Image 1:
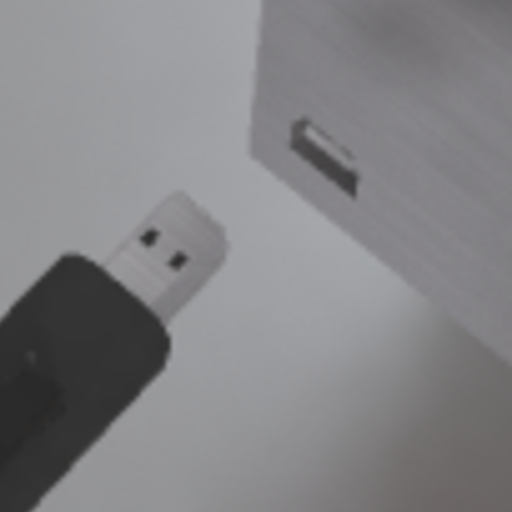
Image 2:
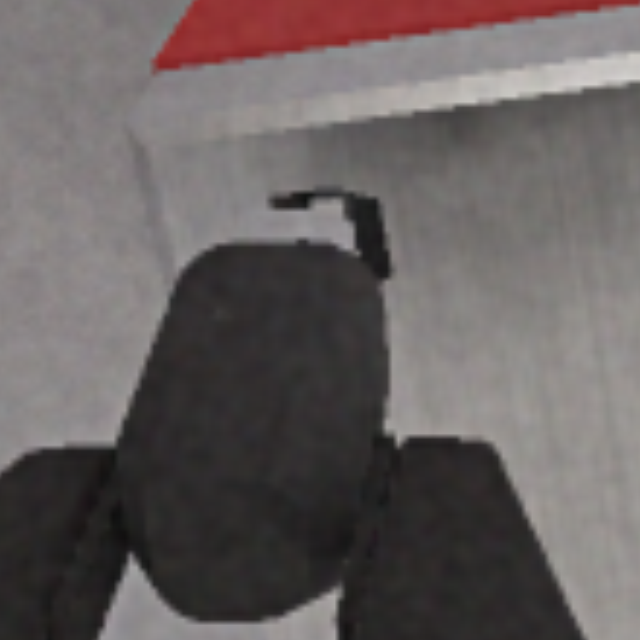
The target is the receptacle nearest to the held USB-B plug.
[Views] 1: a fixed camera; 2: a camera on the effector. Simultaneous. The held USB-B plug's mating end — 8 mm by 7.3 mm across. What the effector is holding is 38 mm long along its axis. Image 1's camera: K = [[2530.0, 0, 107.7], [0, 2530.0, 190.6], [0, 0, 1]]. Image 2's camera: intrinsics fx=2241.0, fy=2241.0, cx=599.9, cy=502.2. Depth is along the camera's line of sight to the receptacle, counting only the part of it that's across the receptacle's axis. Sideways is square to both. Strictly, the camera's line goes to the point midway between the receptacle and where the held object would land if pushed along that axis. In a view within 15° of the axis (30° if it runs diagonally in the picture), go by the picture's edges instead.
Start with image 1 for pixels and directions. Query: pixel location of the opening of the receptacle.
(324, 154)
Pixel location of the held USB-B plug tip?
(197, 223)
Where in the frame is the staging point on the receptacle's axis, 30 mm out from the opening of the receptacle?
(115, 360)
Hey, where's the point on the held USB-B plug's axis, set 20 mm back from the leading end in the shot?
(61, 367)
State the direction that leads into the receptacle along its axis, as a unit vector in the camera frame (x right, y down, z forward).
[0.68, -0.65, 0.33]
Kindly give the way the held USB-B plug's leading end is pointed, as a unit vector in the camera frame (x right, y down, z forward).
[0.65, -0.67, 0.36]
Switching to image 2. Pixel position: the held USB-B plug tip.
(303, 263)
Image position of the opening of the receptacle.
(333, 245)
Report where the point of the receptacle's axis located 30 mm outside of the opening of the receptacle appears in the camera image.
(279, 415)
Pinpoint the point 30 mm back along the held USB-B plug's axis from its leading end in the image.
(247, 477)
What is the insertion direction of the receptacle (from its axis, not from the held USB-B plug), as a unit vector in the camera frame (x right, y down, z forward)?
[0.00, -0.45, 0.89]
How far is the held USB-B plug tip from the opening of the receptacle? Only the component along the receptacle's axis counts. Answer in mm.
14.2 mm
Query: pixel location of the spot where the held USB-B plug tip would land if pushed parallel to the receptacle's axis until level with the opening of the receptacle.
(327, 194)
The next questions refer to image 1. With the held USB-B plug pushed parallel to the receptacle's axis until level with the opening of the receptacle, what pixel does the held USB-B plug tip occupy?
(295, 129)
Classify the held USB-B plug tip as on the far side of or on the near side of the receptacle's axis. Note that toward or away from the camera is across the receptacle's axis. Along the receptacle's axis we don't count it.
Far side
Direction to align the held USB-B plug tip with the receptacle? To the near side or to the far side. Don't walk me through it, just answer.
Near side
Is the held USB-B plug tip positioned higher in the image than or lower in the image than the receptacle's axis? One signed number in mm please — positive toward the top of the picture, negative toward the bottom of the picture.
3.8
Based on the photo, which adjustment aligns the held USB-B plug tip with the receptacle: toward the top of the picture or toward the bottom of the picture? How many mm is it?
Down, 3.8 mm
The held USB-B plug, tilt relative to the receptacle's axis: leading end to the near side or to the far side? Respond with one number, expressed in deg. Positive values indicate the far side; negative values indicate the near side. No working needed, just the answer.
1
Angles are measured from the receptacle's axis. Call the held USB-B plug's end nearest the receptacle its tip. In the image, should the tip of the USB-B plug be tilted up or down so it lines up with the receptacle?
down
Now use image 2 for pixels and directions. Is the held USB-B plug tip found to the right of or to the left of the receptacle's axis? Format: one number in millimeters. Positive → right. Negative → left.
-1.6
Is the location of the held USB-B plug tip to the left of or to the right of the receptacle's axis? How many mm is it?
Left, 1.6 mm
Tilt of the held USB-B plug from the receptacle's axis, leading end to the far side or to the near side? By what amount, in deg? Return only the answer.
Near side, 2°
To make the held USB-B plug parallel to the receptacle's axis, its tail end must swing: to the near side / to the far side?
Near side
